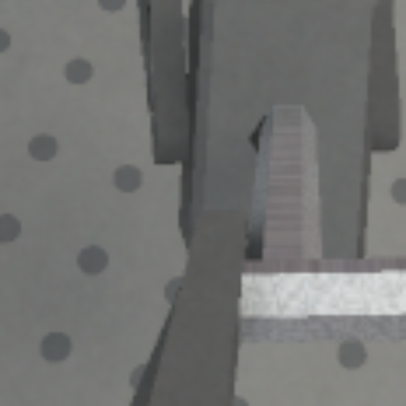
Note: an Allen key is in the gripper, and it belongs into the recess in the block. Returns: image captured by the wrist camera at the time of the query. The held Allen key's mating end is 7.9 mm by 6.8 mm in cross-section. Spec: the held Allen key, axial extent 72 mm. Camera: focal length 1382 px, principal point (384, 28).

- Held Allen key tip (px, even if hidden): (288, 127)
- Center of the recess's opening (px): (275, 139)
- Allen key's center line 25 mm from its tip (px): (286, 175)
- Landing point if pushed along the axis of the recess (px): (278, 116)
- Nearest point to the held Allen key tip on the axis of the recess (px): (285, 151)
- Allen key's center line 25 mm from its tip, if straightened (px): (319, 162)
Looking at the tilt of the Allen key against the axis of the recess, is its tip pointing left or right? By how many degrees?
9° right
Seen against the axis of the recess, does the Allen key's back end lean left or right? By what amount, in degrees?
9° left
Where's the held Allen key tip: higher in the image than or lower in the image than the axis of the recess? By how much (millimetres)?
3.5 mm higher
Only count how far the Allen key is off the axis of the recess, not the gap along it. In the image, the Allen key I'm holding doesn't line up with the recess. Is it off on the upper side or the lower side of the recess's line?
upper
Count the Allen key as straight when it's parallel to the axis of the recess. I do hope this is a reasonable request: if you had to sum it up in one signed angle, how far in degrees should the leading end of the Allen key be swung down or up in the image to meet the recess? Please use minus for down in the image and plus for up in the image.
-4°
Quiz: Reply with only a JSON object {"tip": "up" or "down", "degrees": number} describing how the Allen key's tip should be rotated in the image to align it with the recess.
{"tip": "down", "degrees": 4}
